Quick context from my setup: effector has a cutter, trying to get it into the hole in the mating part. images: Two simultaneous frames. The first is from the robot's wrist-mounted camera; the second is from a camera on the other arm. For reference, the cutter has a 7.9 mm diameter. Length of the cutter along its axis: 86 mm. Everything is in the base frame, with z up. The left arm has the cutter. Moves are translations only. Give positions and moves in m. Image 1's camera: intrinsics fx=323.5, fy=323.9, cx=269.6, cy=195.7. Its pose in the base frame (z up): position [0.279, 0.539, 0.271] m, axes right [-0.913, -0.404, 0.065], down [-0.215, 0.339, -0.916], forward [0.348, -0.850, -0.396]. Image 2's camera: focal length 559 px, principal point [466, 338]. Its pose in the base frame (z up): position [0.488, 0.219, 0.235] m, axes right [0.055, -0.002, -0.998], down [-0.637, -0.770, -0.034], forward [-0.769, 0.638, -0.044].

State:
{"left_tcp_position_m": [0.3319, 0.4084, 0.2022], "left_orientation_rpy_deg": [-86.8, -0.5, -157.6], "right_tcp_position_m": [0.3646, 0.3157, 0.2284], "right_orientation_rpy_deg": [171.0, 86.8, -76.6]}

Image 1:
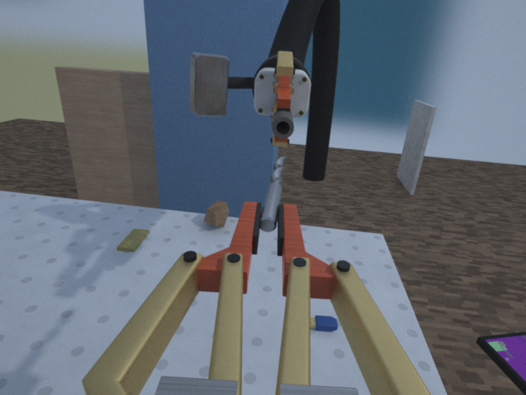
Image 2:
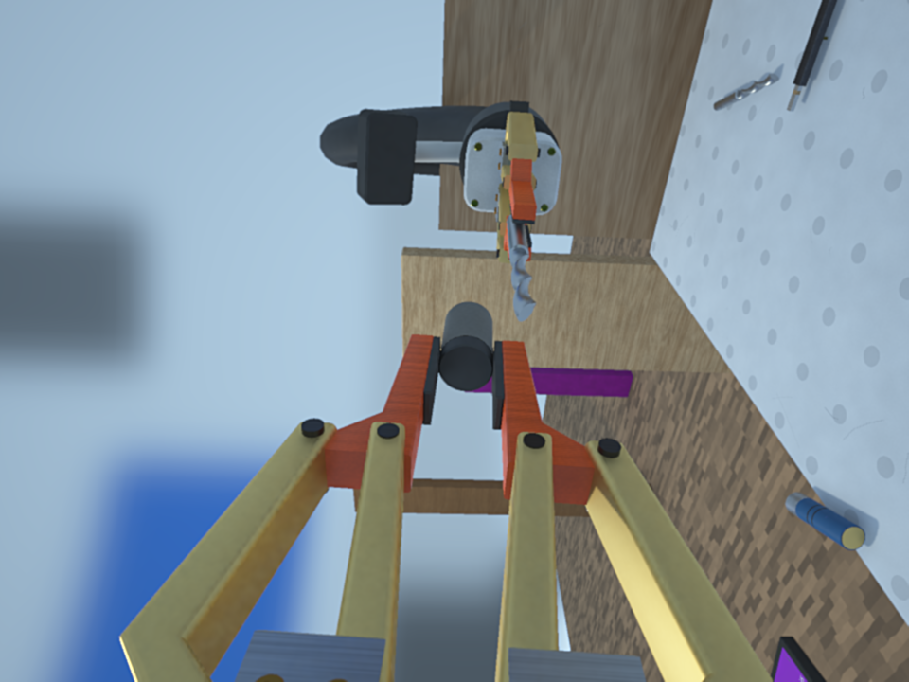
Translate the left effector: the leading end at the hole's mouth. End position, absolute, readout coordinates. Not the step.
[0.3360, 0.3993, 0.2213]
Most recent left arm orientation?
[-86.8, -0.5, -157.6]
